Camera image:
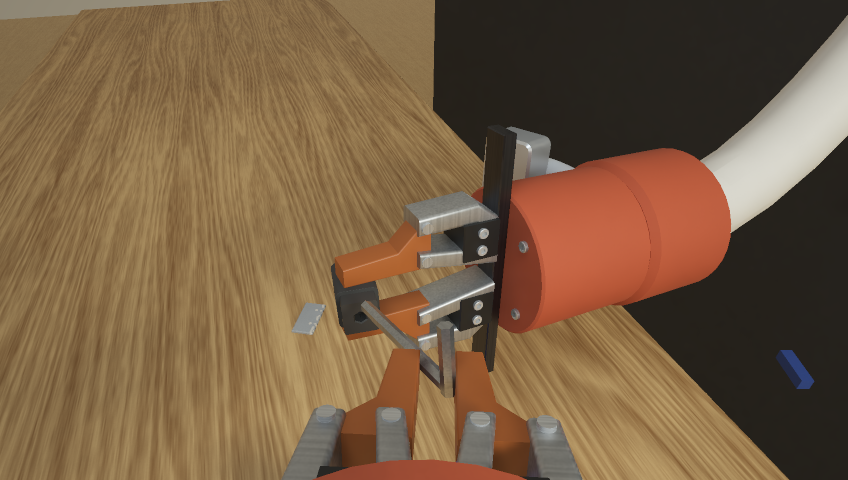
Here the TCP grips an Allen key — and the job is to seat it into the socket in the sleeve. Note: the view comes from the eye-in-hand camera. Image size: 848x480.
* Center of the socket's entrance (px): x=360, y=317
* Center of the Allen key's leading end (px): x=365, y=305
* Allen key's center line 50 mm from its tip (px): x=438, y=376
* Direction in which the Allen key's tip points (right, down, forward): [-0.49, -0.30, 0.82]
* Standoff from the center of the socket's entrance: 7 mm
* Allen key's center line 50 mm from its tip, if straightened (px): x=391, y=411
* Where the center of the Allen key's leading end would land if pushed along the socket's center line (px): x=363, y=295
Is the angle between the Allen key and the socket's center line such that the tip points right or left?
Left
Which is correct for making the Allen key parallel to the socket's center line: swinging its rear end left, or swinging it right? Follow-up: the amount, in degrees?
Left, 17°
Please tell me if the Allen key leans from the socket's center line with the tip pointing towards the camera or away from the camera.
Away
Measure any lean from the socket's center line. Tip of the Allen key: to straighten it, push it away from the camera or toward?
Toward
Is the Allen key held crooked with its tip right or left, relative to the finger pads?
Left
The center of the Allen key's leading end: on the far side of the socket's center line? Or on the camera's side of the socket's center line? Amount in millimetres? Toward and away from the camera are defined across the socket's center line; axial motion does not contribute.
Camera's side, 10 mm
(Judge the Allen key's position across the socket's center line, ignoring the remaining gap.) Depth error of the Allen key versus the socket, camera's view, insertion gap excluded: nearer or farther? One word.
nearer
